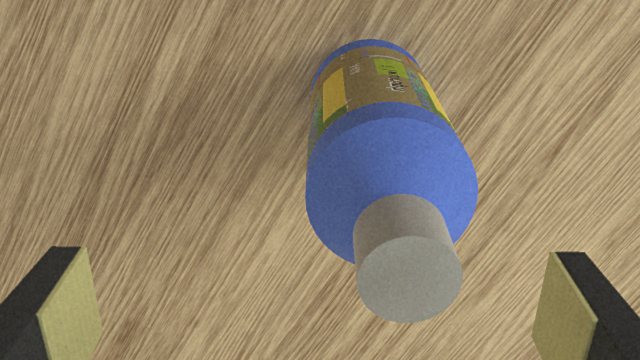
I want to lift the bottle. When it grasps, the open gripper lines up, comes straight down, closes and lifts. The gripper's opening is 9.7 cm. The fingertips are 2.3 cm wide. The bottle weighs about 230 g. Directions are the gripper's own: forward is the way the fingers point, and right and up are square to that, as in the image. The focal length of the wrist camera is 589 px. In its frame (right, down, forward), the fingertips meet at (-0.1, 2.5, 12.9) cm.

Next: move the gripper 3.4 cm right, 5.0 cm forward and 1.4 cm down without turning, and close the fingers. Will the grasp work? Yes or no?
Yes

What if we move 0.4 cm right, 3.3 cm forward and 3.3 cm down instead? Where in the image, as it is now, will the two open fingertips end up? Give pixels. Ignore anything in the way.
(167, 313) and (497, 316)

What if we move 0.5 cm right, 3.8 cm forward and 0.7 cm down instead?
(162, 228) and (506, 231)

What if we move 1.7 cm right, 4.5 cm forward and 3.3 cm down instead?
(216, 288) and (528, 292)

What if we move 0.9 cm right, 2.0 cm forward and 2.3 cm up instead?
(147, 156) and (565, 161)

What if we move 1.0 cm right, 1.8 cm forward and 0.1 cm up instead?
(158, 245) and (554, 249)
